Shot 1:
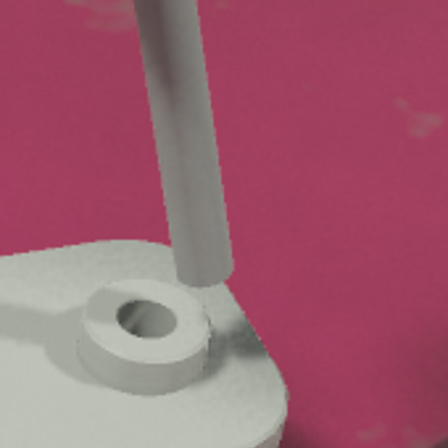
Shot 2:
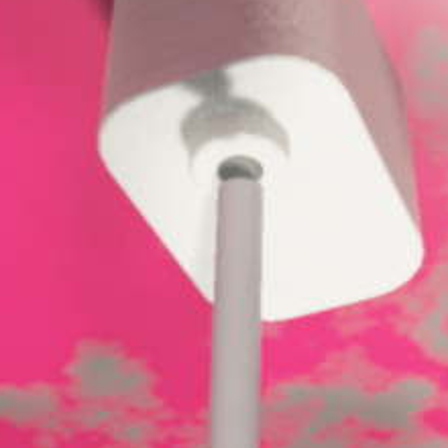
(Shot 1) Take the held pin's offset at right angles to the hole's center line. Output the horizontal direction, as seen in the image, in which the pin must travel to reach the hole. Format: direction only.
left

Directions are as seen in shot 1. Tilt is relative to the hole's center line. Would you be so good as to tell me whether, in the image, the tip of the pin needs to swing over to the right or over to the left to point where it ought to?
It needs to swing 16° over to the left.

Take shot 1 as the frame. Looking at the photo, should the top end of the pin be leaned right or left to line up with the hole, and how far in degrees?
Right, 16°

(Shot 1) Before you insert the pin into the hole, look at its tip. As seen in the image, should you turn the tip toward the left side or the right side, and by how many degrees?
The left side, 16 degrees
